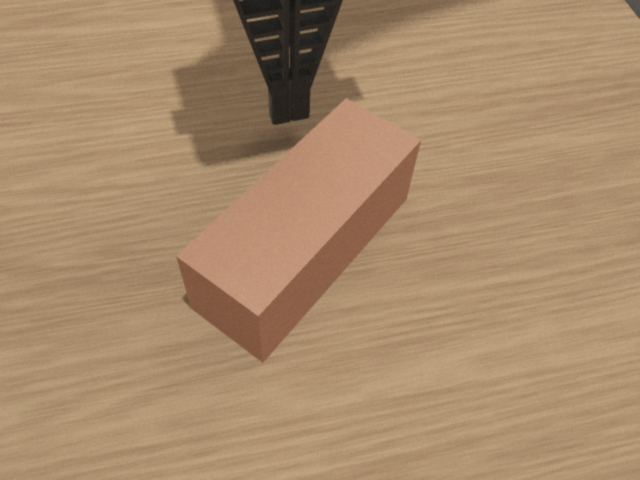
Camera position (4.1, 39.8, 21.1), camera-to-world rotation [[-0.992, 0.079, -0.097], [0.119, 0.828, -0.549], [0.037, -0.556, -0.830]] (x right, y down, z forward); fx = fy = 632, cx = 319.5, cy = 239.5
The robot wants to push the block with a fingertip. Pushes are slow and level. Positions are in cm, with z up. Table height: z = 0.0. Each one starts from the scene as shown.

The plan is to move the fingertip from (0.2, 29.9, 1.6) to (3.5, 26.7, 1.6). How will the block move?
It slides, and turns clockwise by about 30° (seen from above).

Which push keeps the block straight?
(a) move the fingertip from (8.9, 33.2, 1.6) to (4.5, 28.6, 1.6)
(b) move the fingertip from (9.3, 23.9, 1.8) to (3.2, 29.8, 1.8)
(a)

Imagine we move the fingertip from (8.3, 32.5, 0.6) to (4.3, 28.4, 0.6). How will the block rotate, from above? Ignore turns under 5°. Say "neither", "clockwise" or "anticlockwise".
neither

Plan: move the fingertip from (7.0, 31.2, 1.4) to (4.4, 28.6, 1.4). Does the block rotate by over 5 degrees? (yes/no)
no
